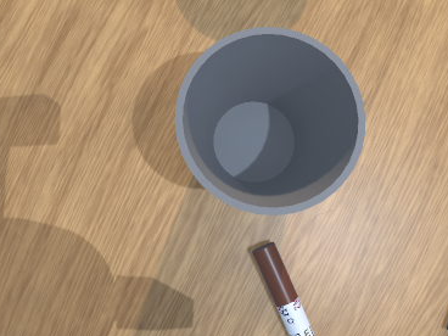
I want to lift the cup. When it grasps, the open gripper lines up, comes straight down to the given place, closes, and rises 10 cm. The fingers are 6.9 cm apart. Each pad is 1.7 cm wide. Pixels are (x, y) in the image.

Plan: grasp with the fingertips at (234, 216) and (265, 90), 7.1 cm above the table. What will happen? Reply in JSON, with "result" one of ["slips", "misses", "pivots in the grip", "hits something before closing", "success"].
{"result": "success"}
